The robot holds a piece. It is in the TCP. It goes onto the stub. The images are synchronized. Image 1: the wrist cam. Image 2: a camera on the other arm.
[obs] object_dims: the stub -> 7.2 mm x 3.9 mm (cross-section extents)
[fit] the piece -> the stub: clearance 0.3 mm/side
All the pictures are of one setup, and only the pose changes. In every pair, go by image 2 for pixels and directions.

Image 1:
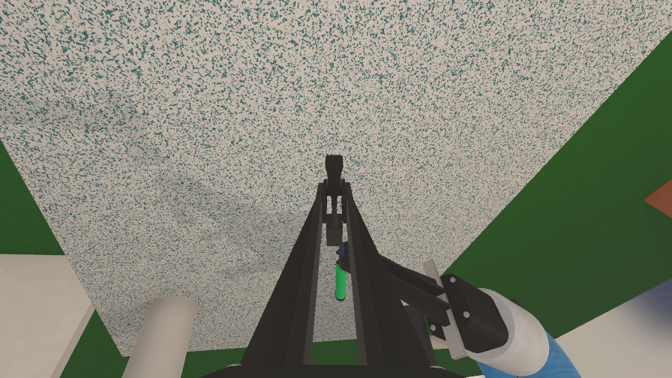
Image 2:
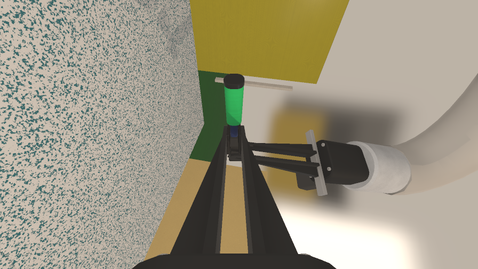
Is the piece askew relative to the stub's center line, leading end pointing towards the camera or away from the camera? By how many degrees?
0°
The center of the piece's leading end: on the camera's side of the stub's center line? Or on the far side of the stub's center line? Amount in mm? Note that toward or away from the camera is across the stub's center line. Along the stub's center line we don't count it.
far side, 5.5 mm
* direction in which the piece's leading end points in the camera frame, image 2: [0.00, -0.46, -0.89]
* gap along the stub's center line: 7.5 mm

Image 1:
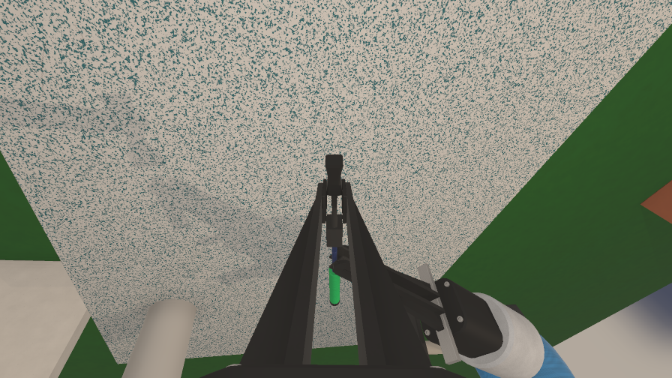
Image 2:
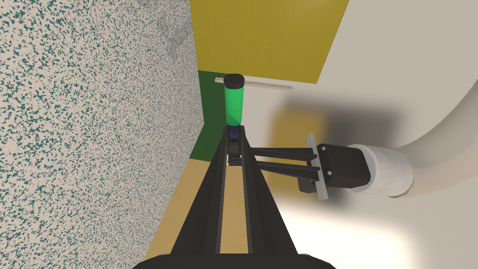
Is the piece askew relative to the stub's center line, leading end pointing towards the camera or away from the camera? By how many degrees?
0°
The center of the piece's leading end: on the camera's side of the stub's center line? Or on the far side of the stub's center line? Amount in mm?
0.0 mm
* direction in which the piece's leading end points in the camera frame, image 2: [0.00, -0.46, -0.89]
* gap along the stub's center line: 11.2 mm

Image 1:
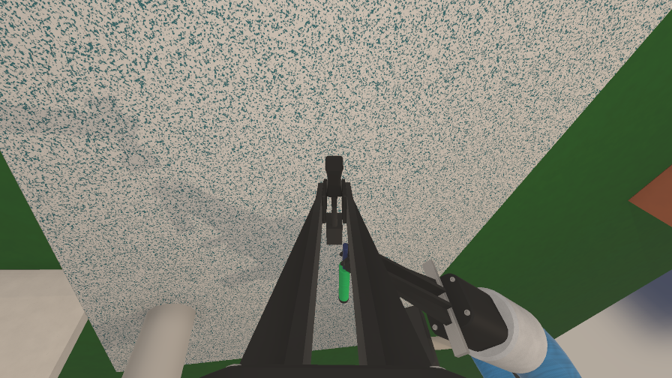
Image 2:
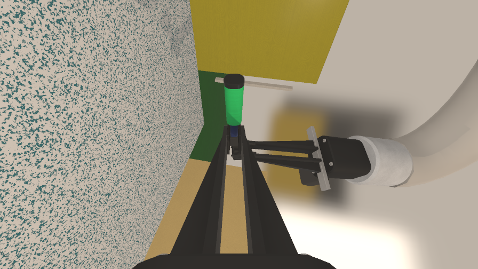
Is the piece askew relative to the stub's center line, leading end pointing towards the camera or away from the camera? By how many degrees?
0°
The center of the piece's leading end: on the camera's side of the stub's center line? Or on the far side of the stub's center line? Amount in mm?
far side, 8.6 mm
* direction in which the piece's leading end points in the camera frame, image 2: [-0.07, -0.46, -0.88]
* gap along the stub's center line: 11.9 mm
